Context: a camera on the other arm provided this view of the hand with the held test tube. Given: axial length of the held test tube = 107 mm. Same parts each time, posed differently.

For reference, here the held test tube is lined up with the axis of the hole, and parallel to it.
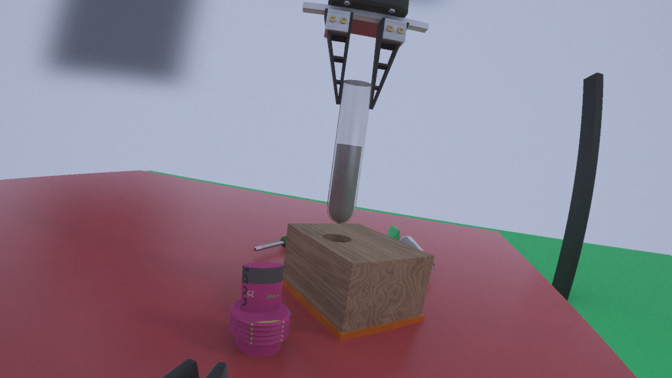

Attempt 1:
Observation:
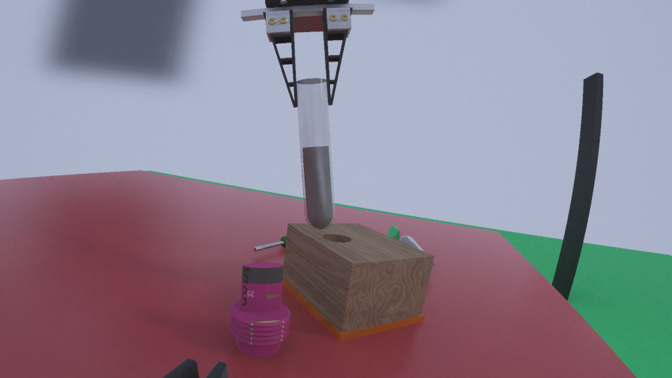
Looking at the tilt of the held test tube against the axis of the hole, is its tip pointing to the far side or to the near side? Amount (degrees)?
0 degrees
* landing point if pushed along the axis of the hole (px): x=319, y=240

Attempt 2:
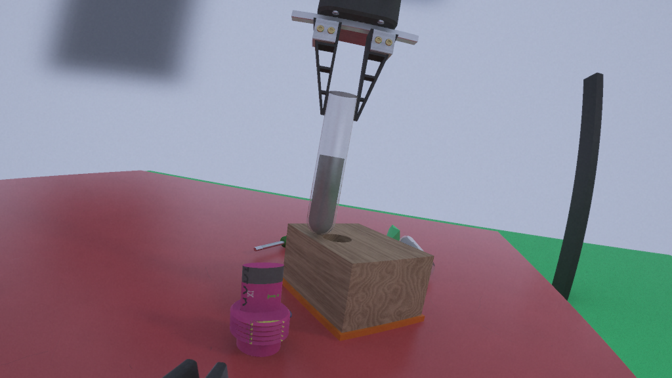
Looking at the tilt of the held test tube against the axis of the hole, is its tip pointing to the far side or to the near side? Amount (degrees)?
near side, 1 degree
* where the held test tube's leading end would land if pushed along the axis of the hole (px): x=318, y=236

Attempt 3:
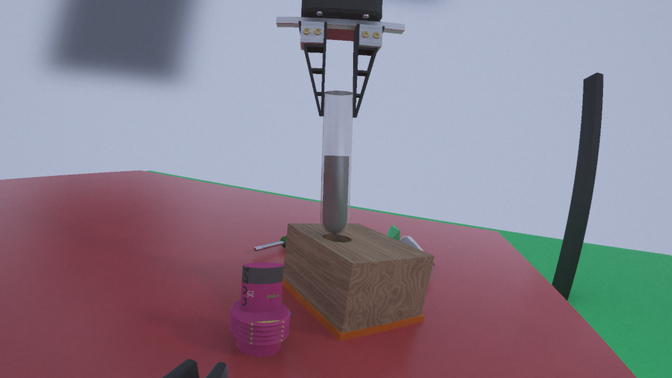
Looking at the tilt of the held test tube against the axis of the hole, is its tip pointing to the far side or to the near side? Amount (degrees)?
0 degrees
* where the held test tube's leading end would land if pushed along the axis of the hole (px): x=333, y=237

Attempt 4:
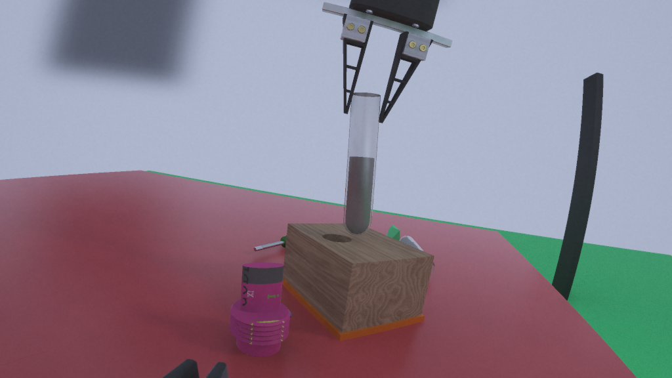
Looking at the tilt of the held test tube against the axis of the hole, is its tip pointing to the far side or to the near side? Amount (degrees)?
far side, 1 degree
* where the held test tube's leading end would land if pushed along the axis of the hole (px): x=355, y=239

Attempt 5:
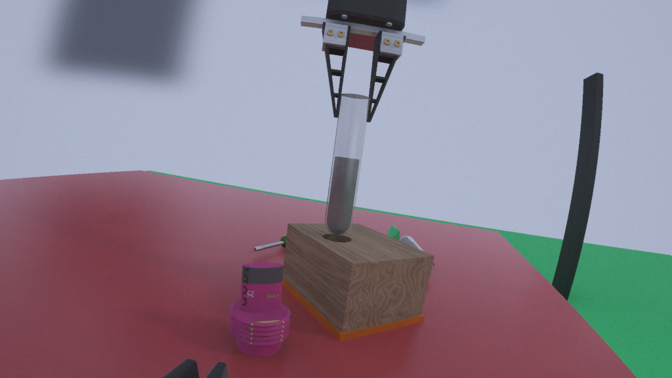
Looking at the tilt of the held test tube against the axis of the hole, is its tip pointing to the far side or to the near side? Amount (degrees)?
0 degrees
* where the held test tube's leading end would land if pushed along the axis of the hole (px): x=336, y=237
